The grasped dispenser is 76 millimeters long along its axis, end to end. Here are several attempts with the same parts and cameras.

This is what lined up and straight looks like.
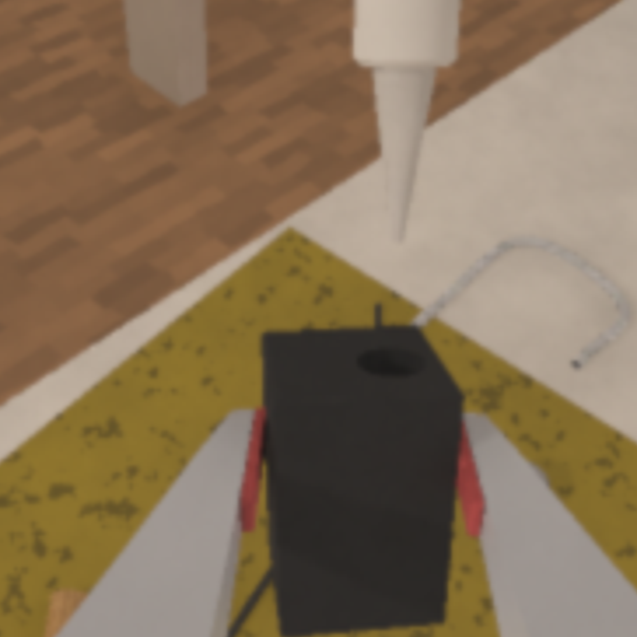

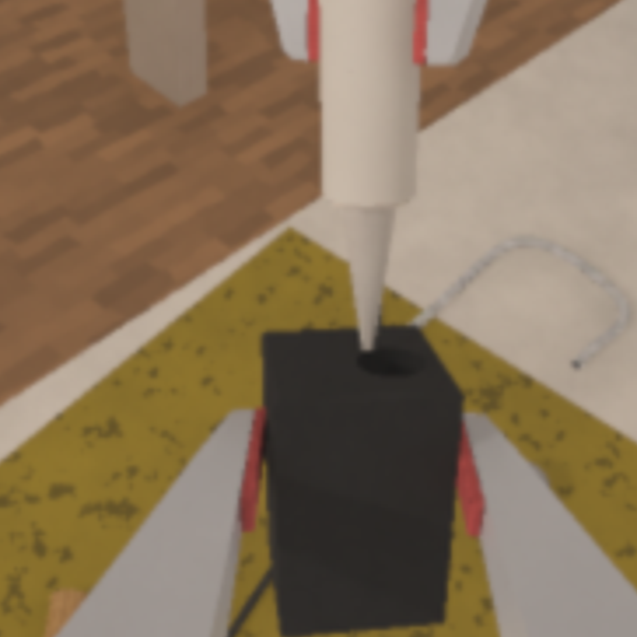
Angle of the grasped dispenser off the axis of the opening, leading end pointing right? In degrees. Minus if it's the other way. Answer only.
1
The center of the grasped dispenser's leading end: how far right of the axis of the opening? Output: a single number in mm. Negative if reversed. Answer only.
-4.7
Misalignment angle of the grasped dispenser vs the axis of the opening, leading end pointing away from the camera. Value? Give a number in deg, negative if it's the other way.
2
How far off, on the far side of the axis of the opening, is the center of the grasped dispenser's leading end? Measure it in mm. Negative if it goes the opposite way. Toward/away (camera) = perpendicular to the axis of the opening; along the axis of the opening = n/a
4.0
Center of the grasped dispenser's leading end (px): (367, 348)
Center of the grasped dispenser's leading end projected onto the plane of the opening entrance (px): (367, 353)
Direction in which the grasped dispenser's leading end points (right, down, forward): [0.02, 0.88, 0.48]

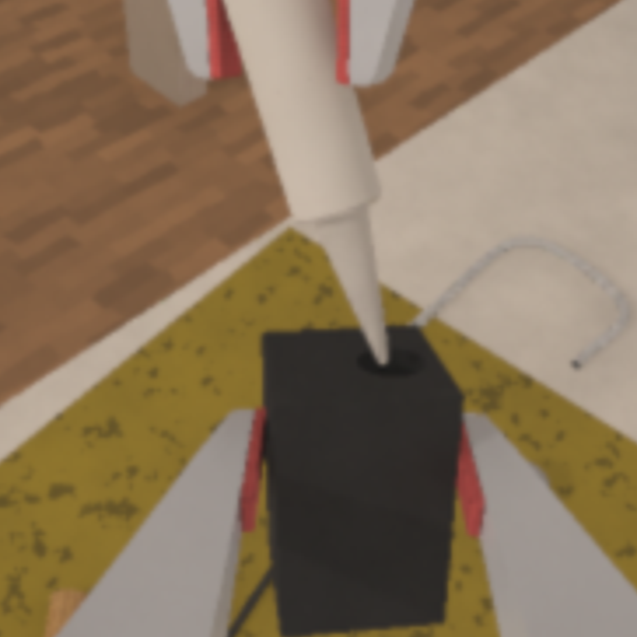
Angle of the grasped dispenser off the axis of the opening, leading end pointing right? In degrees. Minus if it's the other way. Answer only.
18
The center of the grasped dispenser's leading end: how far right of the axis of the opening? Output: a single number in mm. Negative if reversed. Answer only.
-1.5
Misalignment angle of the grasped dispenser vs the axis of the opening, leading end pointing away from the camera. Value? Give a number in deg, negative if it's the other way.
-4
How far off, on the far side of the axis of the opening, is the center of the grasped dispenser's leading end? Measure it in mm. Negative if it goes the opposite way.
-1.0
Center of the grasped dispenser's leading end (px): (384, 361)
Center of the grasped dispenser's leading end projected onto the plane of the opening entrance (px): (383, 363)
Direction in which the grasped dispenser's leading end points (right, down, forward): [0.30, 0.90, 0.33]

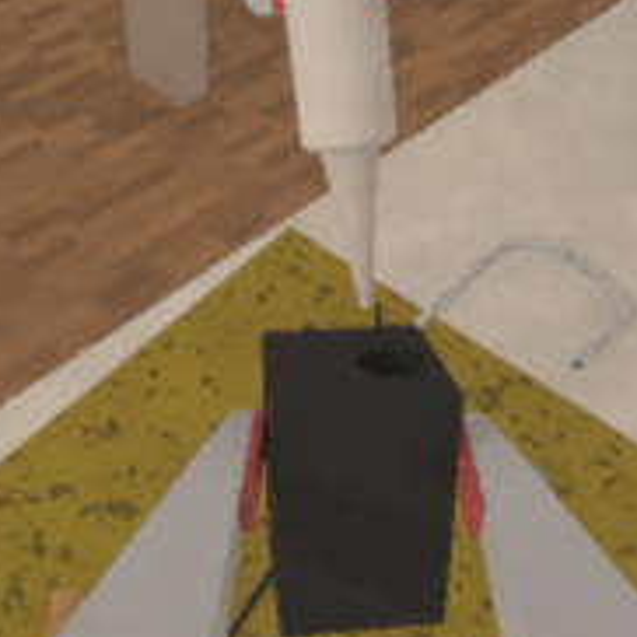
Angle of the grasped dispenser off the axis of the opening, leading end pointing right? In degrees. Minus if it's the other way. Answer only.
7
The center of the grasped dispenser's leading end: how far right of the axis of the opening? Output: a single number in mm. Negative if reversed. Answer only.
-5.2
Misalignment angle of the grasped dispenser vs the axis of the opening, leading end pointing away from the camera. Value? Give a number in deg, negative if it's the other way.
-3
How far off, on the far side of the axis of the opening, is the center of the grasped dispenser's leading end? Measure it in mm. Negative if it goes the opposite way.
2.0
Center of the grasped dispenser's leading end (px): (366, 307)
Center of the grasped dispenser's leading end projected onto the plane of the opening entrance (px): (364, 356)
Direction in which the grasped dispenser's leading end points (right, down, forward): [0.12, 0.92, 0.38]

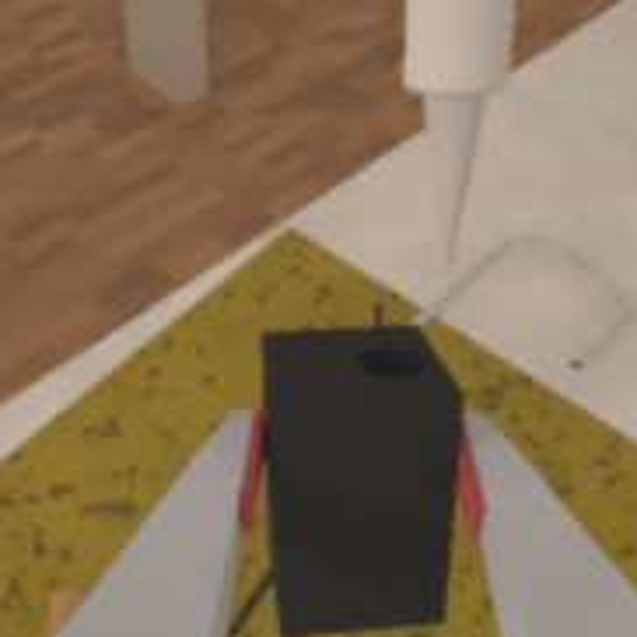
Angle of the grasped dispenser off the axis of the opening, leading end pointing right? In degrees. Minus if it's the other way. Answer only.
1
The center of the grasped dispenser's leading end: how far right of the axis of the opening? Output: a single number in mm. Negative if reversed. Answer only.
8.9
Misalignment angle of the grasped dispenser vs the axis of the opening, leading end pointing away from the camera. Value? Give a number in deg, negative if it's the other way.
3
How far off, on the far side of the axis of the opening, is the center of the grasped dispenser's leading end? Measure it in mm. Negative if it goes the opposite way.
-0.3
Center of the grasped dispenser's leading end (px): (446, 263)
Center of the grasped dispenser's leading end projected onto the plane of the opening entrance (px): (438, 365)
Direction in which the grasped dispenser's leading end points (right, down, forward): [0.02, 0.88, 0.48]

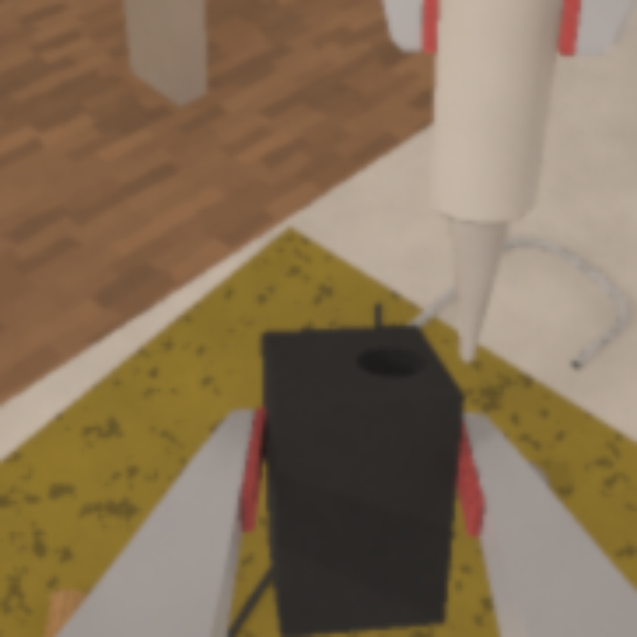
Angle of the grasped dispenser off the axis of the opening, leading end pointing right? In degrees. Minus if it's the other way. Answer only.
0
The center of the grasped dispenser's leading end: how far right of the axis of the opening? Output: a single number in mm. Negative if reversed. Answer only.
13.8
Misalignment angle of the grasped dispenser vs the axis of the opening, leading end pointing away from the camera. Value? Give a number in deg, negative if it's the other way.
12
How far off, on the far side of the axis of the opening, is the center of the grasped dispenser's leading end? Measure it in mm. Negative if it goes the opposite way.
-6.8
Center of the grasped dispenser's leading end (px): (467, 358)
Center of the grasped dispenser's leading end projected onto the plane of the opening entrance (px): (465, 381)
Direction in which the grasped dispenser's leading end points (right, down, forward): [0.04, 0.79, 0.61]
